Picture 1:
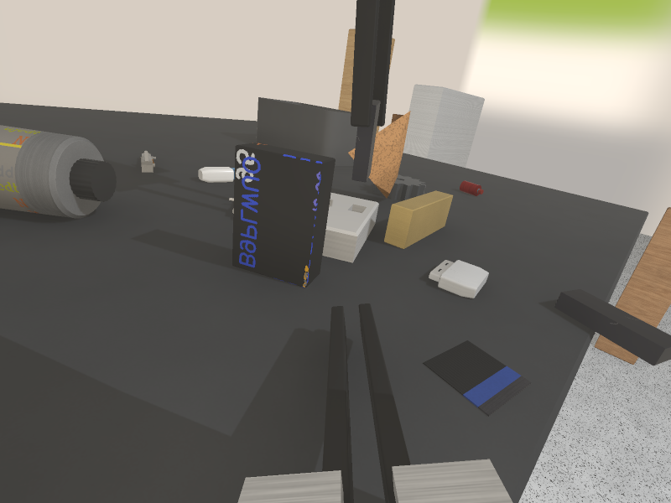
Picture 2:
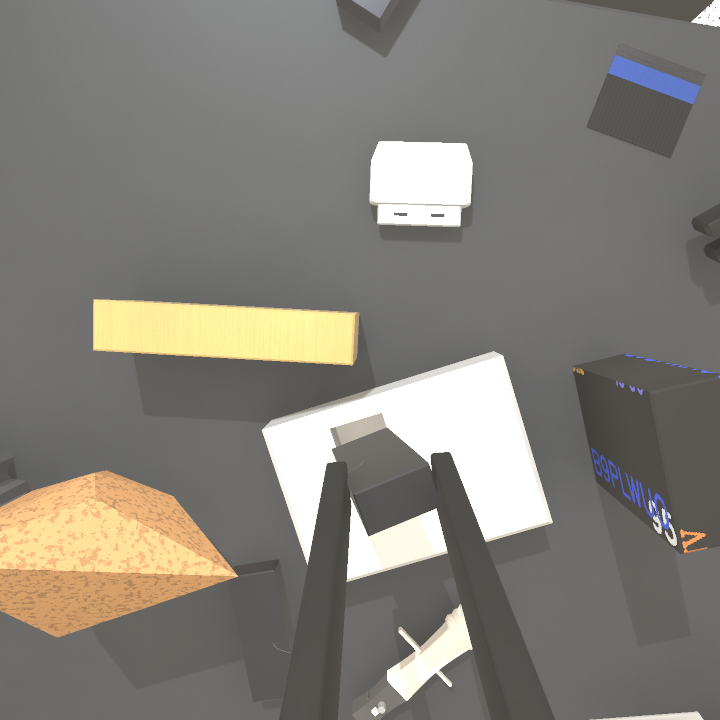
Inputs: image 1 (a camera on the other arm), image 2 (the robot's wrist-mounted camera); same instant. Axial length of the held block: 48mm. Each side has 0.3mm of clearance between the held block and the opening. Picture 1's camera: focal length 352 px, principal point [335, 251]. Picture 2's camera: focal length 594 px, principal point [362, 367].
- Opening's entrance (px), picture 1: [357, 208]
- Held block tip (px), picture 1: [361, 176]
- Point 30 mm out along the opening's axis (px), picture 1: [364, 166]
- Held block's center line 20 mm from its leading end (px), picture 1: [364, 147]
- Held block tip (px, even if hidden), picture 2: [364, 453]
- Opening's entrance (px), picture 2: [360, 435]
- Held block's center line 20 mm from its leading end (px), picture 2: [376, 469]
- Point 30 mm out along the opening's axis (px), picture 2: [355, 459]
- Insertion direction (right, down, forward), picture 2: [0.04, -0.11, 0.99]
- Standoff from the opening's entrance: 22.8 mm
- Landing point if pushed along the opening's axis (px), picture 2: [367, 435]
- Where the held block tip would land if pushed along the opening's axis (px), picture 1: [355, 209]
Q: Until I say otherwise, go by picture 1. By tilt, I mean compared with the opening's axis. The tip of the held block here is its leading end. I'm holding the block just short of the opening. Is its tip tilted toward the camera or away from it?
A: Away from the camera.
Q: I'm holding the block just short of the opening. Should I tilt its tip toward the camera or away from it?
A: Toward the camera.
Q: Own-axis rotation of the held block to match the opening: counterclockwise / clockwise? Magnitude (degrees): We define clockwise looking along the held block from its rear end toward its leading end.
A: Clockwise, 2 degrees
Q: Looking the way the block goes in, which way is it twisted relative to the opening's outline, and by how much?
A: Counterclockwise, 2°
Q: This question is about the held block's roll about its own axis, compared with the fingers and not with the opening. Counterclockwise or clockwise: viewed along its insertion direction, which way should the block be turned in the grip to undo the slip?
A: It should be turned clockwise in the grip.
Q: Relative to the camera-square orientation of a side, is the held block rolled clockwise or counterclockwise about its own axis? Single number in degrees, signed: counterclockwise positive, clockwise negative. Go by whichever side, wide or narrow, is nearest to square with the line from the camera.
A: -8
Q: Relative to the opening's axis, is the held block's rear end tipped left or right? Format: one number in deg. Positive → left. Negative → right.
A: 2
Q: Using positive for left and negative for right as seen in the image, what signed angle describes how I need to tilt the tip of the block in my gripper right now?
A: 2°
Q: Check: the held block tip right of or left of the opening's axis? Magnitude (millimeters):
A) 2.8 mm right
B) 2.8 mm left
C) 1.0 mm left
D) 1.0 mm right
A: C
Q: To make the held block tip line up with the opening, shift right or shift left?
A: Right
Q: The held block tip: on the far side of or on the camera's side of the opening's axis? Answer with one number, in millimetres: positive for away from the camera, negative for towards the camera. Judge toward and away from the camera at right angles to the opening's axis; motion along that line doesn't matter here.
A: -2.0
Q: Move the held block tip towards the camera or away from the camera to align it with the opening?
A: Away
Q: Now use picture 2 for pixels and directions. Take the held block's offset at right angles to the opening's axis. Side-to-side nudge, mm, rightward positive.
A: -2.2 mm
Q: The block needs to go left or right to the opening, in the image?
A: Left
